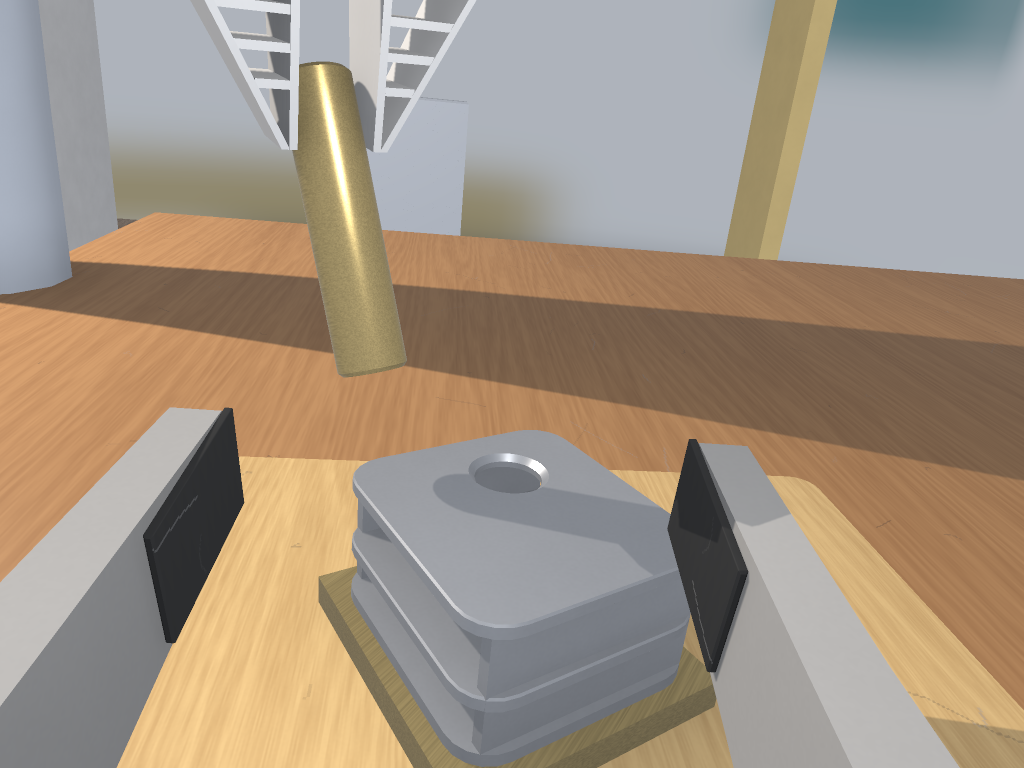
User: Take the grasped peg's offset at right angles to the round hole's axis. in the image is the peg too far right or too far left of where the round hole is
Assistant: too far left
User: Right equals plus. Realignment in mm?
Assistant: 30.9 mm
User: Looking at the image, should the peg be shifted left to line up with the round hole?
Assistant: No
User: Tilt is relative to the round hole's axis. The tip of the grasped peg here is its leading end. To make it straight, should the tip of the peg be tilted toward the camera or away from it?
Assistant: The tip should be tilted 16.5° away from the camera.
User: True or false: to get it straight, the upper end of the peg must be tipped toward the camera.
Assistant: True
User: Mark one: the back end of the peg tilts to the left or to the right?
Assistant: left
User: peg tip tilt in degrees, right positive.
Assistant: 14.1
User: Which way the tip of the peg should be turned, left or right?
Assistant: It should be turned to the left.
